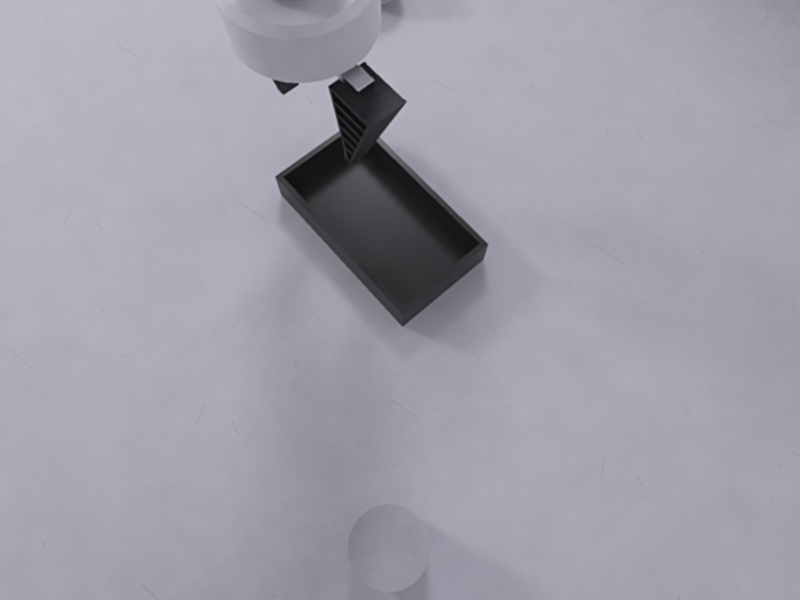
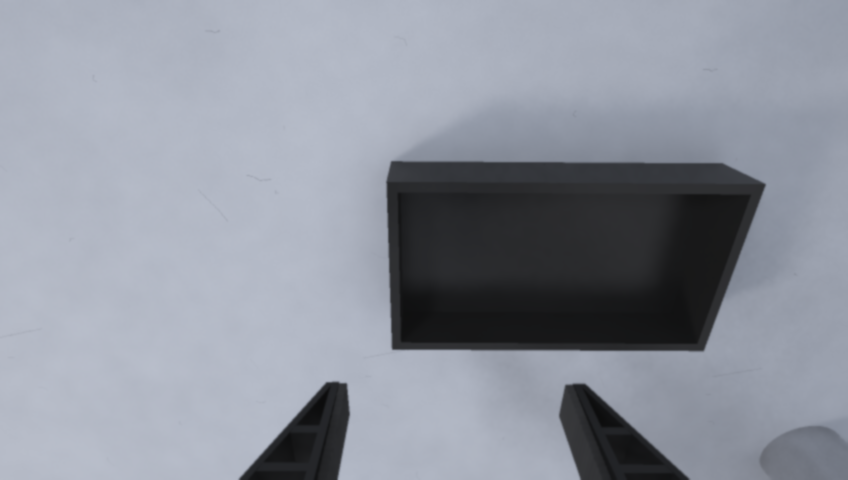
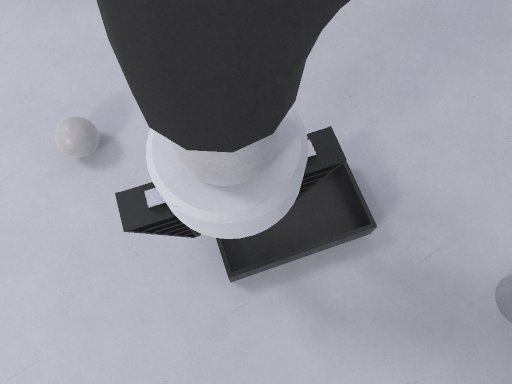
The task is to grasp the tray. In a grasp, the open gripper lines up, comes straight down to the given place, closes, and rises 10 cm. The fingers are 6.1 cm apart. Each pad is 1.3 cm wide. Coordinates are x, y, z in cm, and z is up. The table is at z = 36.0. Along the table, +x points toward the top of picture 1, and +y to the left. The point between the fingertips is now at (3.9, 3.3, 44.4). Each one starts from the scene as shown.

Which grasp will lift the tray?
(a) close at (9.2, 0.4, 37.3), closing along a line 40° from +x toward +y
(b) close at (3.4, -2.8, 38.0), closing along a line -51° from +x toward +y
(b)

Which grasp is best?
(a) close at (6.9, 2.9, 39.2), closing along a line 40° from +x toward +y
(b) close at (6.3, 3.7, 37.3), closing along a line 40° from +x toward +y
(b)

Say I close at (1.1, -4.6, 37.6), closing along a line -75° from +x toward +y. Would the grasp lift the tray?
Yes.

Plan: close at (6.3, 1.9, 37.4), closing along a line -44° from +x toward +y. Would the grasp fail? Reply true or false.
false

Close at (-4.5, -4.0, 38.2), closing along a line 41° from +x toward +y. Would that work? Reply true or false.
true

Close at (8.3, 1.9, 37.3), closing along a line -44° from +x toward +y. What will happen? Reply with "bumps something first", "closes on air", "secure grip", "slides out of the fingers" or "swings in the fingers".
bumps something first

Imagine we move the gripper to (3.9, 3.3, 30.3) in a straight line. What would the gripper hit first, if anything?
The tray

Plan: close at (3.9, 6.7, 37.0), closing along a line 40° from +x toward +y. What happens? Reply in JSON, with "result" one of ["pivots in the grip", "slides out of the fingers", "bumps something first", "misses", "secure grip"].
{"result": "bumps something first"}

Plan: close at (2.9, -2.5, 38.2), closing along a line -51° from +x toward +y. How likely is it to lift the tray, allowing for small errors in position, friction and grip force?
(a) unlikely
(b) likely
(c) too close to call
b
